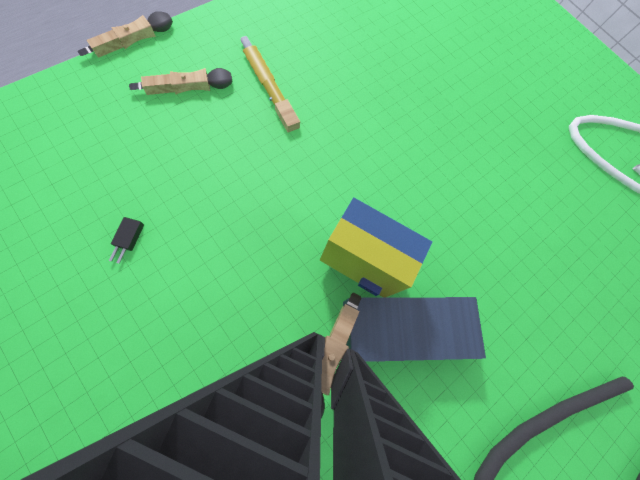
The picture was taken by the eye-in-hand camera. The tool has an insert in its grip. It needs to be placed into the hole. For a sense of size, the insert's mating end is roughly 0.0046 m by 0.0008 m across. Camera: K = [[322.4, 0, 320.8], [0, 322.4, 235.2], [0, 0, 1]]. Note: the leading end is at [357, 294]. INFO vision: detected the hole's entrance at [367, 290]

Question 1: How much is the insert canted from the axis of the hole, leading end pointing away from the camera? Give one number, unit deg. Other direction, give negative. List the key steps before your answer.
If it were straight, the insert would be seen about 78° from end-on
It's seen about 69° from end-on
Its rear end leans 78 - 69 = 9° closer to the camera, so its leading end points farther from the camera
Final answer: 9

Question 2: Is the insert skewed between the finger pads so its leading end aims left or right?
Right

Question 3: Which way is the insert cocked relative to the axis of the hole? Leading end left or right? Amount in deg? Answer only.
Left, 4 degrees
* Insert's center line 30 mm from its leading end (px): [327, 362]
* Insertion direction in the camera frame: [0.49, -0.81, 0.31]
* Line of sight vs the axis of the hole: 76 degrees
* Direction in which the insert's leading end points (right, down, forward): [0.42, -0.78, 0.46]
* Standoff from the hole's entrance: 3.8 mm
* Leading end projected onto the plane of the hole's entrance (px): [361, 286]
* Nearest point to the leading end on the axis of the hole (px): [363, 297]
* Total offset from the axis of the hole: 3.3 mm
